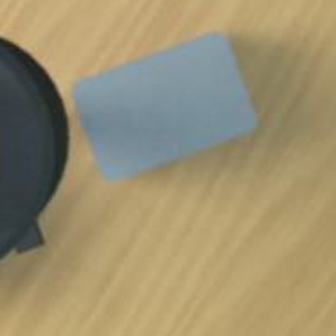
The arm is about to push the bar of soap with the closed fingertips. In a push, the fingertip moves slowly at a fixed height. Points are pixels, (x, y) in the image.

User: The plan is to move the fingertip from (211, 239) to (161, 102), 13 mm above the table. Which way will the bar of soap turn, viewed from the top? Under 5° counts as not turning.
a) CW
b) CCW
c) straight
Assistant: c
